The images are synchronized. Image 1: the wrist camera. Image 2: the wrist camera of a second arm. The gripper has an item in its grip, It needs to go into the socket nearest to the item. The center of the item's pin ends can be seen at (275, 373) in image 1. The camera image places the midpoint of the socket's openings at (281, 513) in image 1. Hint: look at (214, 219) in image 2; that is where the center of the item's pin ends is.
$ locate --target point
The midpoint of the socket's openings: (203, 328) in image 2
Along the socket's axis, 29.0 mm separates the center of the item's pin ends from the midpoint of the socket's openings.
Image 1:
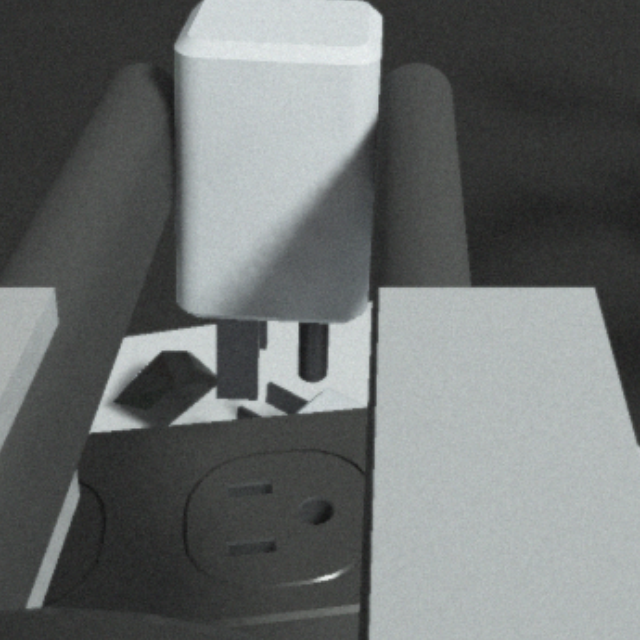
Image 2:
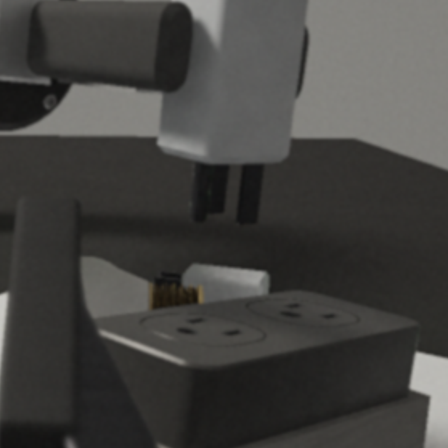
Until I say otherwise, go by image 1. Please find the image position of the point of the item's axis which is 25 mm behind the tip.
(278, 233)
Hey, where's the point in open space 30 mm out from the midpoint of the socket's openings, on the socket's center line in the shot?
(276, 364)
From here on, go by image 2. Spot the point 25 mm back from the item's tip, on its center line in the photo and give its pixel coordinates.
(225, 122)
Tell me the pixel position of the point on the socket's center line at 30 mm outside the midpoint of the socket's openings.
(217, 216)
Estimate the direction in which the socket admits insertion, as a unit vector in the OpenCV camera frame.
[-0.09, 0.98, 0.20]
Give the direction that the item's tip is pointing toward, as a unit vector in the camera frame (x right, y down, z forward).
[-0.08, 0.97, 0.25]
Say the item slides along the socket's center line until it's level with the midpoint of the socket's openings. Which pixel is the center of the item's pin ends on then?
(201, 327)
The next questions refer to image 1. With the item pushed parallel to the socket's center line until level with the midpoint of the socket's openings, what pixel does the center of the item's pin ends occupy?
(279, 517)
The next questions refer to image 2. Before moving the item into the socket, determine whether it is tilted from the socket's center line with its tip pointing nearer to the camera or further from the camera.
further
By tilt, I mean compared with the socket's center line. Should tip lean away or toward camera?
toward
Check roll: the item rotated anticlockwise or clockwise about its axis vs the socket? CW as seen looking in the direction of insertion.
clockwise
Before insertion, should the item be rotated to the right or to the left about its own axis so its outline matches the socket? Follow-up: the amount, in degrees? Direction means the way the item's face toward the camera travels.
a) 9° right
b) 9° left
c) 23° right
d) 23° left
a
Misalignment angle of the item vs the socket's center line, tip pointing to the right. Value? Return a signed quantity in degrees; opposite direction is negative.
1
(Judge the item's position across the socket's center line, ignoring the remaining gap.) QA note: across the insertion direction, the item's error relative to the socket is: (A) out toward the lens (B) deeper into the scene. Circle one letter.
B
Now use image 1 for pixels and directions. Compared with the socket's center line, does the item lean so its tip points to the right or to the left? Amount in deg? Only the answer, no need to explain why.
3° left
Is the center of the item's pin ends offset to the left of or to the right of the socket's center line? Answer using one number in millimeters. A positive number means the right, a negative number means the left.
-0.2
